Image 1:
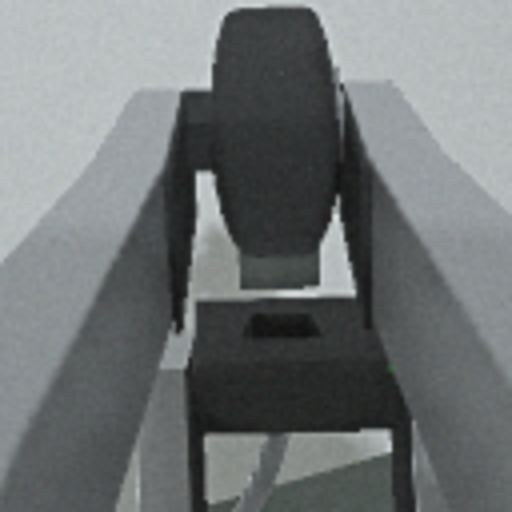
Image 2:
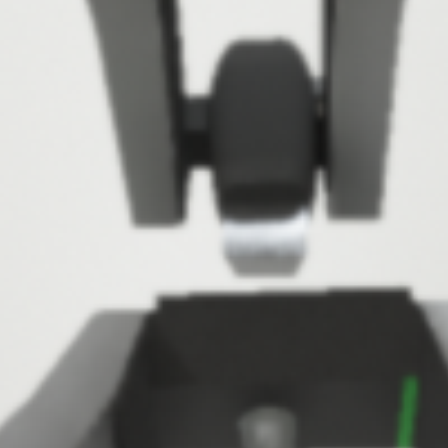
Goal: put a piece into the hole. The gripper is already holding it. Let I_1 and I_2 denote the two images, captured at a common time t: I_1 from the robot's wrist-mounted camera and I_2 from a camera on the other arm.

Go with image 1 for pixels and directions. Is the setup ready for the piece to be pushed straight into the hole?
Yes. It's lined up and straight, so push it straight in.
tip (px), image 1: (279, 279)
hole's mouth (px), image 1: (280, 326)
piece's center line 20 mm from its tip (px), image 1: (276, 179)
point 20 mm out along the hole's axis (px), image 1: (277, 233)
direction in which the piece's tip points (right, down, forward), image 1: [0.06, 0.82, 0.57]
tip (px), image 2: (265, 267)
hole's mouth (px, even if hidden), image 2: (266, 325)
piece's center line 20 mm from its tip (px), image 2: (264, 170)
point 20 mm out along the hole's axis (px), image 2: (265, 219)
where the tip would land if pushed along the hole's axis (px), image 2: (266, 325)
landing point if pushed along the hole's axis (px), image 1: (280, 326)
